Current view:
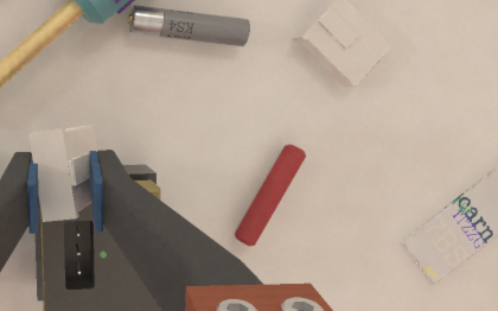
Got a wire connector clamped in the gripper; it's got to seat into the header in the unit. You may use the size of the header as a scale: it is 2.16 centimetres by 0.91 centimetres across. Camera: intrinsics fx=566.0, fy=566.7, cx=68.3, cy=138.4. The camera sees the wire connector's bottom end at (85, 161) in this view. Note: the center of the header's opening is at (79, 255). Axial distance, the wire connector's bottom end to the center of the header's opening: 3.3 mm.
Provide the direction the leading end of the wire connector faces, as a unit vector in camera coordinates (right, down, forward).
[0.31, -0.09, 0.95]
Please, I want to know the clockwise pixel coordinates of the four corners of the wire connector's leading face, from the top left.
(66, 128), (93, 124), (104, 194), (77, 197)
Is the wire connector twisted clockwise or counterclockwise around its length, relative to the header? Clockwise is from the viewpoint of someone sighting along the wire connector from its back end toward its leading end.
counterclockwise
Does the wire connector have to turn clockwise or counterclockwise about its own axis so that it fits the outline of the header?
clockwise
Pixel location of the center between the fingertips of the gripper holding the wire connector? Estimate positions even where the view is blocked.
(64, 173)
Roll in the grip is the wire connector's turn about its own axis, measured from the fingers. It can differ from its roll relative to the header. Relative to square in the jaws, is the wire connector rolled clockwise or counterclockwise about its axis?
counterclockwise
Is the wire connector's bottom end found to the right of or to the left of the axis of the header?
right
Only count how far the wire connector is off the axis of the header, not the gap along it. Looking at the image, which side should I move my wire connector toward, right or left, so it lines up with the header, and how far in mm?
Left, 2 mm
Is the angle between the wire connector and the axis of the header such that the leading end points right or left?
right
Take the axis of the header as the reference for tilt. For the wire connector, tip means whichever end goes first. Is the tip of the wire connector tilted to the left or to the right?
The tip is tilted to the right.
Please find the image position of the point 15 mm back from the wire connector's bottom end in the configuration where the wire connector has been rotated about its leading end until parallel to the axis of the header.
(90, 169)
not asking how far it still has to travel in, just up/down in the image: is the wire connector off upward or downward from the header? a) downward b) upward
b
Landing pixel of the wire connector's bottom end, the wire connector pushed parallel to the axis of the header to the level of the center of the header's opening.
(84, 159)
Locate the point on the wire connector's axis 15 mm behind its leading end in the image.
(69, 168)
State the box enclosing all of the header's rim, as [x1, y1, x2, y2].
[63, 220, 94, 290]
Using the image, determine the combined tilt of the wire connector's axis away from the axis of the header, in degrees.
21
